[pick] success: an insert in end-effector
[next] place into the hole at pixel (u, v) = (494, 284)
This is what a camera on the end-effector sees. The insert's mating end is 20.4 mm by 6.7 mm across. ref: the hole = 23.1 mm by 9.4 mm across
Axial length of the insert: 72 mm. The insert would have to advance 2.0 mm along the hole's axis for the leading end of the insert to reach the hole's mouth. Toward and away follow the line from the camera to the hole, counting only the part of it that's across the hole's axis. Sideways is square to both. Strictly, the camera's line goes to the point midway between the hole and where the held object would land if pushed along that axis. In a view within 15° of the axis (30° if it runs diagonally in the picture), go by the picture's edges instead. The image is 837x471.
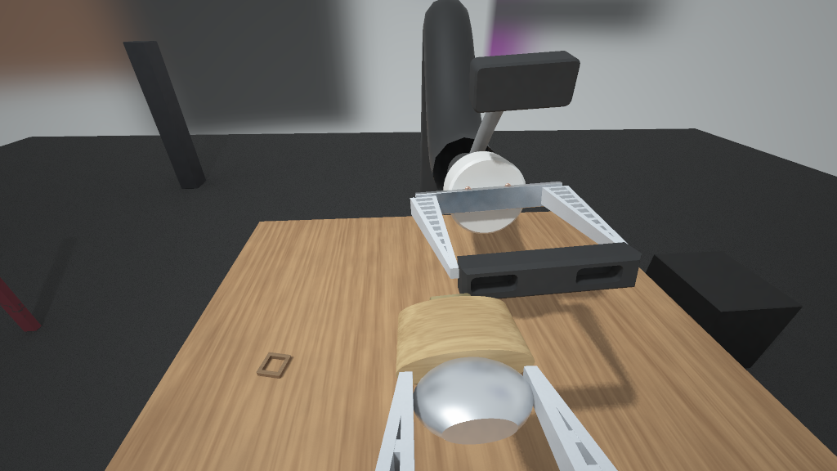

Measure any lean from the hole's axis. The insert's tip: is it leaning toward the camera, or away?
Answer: away
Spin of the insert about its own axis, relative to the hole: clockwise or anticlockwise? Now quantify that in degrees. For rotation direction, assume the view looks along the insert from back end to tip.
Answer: 1 deg anticlockwise
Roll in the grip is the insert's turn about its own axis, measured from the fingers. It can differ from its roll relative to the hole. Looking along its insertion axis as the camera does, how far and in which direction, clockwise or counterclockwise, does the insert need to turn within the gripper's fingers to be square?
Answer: It needs to turn 4° clockwise in the fingers.
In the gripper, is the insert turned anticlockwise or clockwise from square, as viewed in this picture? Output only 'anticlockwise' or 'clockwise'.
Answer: anticlockwise
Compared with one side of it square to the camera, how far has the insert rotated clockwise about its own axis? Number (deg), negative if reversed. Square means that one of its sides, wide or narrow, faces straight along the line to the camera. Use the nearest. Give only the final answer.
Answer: 8
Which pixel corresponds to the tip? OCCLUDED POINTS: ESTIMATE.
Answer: [449, 300]
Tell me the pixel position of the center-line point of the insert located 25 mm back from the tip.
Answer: [457, 331]
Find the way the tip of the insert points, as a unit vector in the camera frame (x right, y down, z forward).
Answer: [-0.04, -0.34, 0.94]
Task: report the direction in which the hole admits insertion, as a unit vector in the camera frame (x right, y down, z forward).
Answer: [-0.06, -0.39, 0.92]
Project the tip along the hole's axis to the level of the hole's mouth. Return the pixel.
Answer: [449, 298]
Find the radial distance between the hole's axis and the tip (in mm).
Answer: 23
